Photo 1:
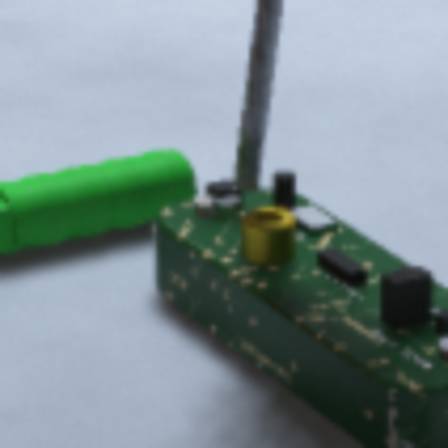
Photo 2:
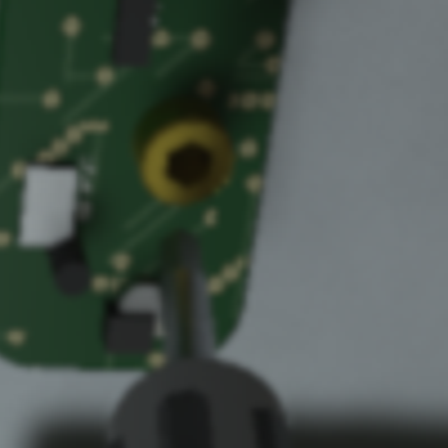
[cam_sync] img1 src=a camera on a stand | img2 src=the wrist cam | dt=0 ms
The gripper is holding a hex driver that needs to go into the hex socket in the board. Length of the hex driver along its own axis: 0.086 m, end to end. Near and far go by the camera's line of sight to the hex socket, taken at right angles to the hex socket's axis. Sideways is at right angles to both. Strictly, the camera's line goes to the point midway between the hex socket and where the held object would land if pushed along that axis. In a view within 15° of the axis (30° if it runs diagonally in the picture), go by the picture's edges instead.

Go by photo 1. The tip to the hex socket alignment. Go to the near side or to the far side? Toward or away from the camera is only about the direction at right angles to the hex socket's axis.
Near side

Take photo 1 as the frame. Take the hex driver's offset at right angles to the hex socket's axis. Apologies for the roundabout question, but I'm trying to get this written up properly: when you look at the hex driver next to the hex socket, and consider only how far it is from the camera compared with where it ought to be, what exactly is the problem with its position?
It's too far from the camera

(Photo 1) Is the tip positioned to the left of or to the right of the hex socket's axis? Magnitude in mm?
Left, 4.0 mm

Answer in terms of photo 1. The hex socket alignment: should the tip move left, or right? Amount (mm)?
Right, 4.0 mm

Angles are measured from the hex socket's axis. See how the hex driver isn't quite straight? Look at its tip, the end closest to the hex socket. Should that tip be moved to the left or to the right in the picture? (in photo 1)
Right

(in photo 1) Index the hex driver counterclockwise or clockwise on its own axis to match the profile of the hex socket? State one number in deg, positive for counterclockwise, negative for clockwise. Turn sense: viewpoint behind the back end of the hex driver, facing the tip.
-11.8

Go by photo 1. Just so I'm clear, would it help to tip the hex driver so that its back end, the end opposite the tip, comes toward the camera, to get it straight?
Yes
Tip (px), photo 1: [245, 188]
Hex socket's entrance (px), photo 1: [268, 217]
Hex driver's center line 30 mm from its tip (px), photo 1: [267, 20]
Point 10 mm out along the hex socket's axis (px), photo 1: [269, 161]
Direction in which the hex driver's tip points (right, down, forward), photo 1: [-0.12, 0.98, 0.17]
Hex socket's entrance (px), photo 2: [188, 164]
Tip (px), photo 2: [179, 247]
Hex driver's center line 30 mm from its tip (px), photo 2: [192, 387]
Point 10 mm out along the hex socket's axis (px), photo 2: [206, 205]
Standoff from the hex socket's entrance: 2.2 mm
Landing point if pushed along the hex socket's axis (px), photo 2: [176, 238]
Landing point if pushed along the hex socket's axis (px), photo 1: [245, 200]

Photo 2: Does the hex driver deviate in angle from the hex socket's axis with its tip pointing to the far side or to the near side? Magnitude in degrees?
Far side, 3.5°

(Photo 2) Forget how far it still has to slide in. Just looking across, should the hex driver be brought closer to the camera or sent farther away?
closer

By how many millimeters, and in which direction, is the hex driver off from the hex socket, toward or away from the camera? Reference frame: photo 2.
7.2 mm away from the camera
